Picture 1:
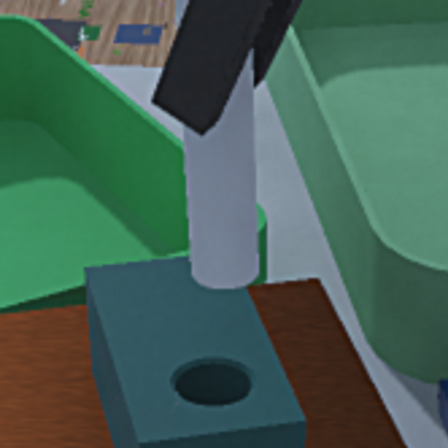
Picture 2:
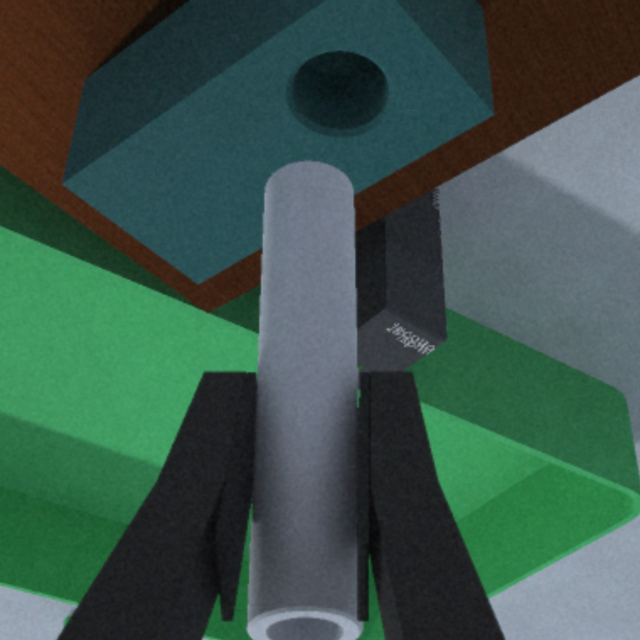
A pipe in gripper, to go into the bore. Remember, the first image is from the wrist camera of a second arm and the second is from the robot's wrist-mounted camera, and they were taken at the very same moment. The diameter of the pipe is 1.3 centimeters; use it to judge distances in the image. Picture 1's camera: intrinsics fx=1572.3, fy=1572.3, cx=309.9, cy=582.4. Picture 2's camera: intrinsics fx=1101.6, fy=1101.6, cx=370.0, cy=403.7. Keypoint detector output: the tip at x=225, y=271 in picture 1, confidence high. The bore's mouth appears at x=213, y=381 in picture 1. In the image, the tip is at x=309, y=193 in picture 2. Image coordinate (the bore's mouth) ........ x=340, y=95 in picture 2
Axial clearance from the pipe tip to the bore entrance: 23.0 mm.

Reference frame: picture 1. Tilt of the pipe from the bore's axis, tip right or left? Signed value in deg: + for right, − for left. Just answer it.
1.7
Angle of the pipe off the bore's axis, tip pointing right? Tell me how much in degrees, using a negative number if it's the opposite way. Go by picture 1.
1.7
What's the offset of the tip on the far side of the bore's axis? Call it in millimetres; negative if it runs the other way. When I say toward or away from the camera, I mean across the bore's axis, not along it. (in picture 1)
3
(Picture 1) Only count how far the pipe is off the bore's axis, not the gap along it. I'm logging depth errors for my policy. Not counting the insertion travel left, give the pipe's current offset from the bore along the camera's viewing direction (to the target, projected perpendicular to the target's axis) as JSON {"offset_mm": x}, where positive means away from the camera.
{"offset_mm": 3}
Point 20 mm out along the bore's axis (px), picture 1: x=211, y=294
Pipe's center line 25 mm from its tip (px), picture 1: x=219, y=151
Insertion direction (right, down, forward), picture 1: [-0.03, 0.75, 0.66]
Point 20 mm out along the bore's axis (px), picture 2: x=339, y=183
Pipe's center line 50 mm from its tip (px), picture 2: x=306, y=493
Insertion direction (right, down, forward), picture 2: [-0.01, -0.82, 0.58]
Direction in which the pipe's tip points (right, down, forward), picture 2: [-0.02, -0.83, 0.56]
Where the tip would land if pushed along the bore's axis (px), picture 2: x=313, y=90
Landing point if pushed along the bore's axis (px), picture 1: x=226, y=371
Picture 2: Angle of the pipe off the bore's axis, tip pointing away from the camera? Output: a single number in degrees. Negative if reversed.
-1.4
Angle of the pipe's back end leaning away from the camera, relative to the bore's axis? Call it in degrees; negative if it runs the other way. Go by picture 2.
1.4
